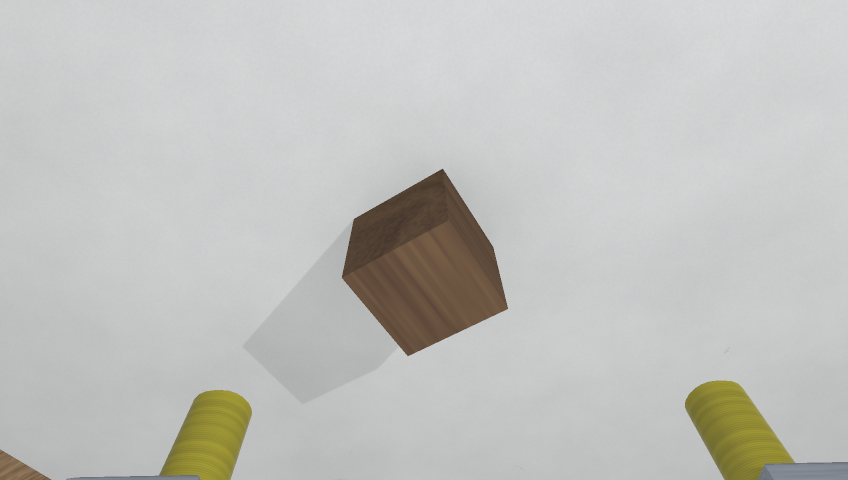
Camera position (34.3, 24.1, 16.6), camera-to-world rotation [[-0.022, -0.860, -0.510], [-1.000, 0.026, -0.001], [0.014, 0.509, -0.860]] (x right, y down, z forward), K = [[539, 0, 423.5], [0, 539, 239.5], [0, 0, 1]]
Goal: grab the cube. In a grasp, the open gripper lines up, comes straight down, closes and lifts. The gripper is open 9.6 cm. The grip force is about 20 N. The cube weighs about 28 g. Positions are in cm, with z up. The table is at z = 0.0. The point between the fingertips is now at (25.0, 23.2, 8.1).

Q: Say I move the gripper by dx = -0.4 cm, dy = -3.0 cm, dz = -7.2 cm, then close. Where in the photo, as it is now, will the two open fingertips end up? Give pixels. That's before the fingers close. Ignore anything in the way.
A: (397, 247) and (678, 242)

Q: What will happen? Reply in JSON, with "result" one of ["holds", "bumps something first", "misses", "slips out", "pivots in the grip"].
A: {"result": "bumps something first"}

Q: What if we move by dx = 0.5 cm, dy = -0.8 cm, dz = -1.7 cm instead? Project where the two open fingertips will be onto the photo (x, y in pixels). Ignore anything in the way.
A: (298, 335) and (690, 328)
